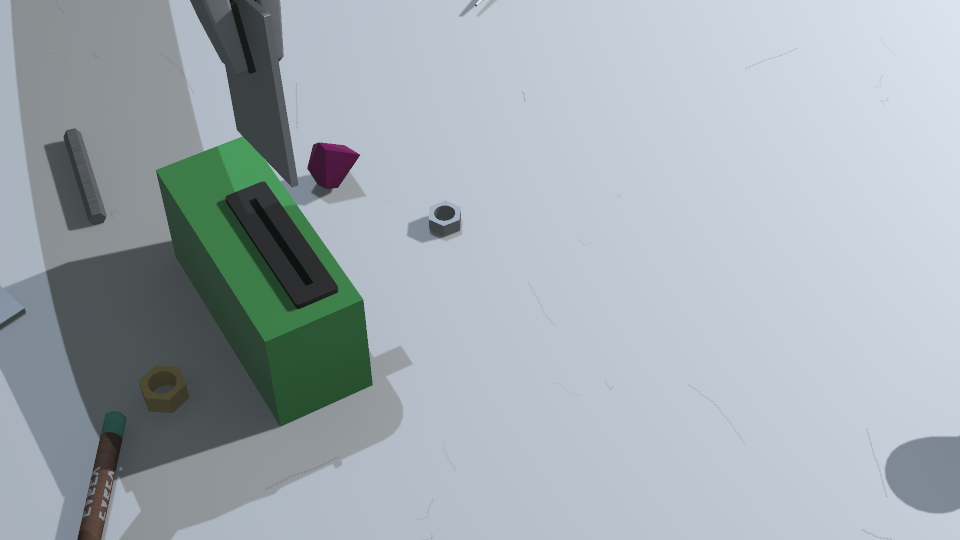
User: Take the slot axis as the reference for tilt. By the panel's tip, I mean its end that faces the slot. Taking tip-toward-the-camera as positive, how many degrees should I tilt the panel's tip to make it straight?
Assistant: -15 degrees
